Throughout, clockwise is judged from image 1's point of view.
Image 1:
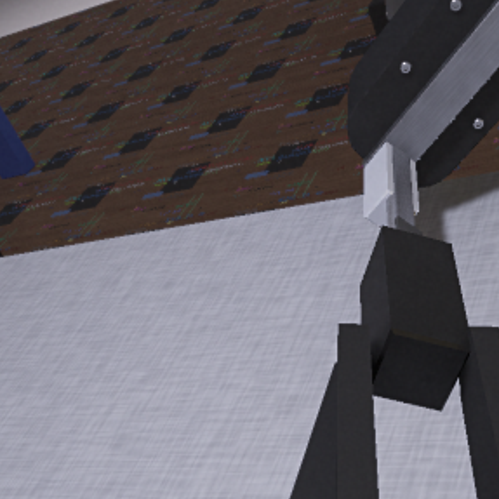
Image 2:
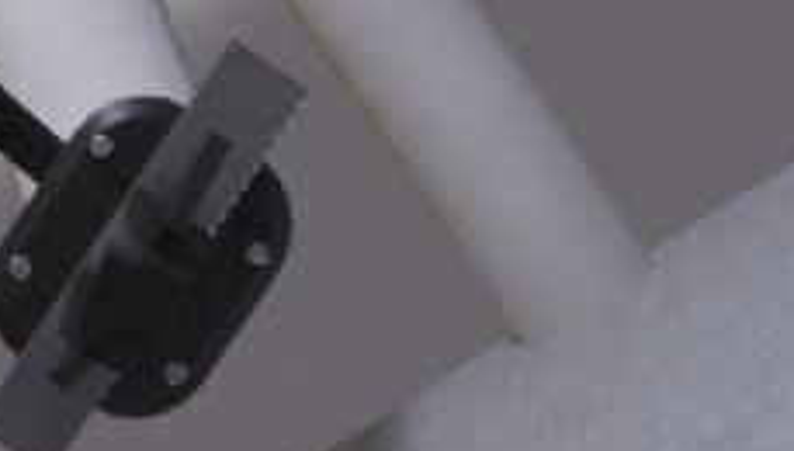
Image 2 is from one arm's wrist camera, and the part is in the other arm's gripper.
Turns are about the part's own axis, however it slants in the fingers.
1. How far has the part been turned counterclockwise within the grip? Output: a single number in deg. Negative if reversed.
-15
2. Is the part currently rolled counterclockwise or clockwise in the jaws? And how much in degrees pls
15° clockwise
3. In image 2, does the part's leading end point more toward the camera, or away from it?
Toward
